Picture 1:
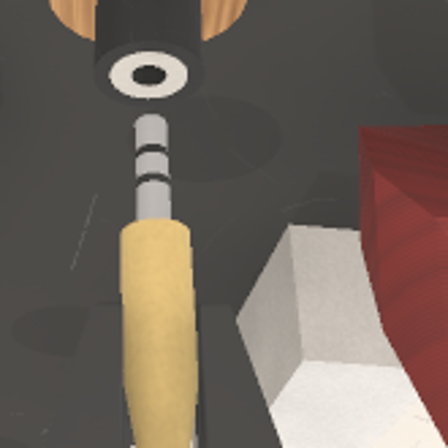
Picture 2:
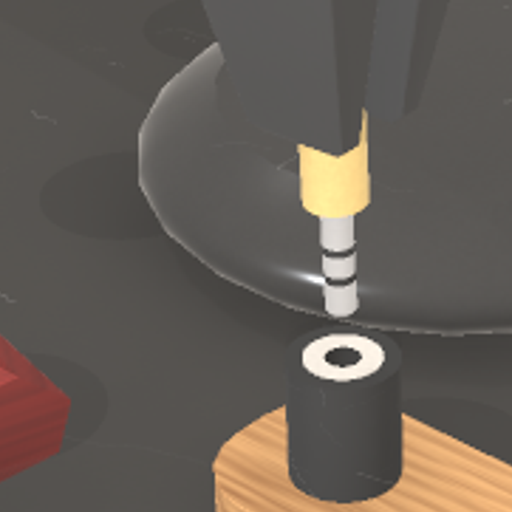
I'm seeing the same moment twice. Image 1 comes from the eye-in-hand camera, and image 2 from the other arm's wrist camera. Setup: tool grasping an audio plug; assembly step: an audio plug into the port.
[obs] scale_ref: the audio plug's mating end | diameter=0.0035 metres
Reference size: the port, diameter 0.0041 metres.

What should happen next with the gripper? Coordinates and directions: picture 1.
It's lined up and straight, so guide it straight in.
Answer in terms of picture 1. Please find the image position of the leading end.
(150, 119)
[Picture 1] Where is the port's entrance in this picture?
(149, 75)
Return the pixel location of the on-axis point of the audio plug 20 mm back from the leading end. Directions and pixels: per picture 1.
(157, 291)
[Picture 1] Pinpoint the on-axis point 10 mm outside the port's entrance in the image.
(149, 150)
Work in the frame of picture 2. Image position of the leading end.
(341, 310)
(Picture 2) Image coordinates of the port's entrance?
(343, 357)
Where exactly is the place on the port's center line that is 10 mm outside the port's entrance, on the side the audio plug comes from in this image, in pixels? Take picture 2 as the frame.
(341, 279)
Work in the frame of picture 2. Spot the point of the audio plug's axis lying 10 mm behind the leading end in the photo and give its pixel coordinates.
(337, 232)
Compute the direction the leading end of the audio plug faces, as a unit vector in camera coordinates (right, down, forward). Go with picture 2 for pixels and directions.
[0.06, 0.86, 0.51]
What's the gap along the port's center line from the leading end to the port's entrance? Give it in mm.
6.1 mm
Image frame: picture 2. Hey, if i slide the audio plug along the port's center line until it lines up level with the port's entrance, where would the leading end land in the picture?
(342, 357)
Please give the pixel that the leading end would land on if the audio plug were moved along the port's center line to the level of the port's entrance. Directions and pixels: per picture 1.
(150, 75)
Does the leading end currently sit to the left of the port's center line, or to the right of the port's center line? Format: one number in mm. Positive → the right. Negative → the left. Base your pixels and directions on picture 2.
-0.1
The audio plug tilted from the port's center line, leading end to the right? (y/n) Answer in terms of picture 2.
Yes
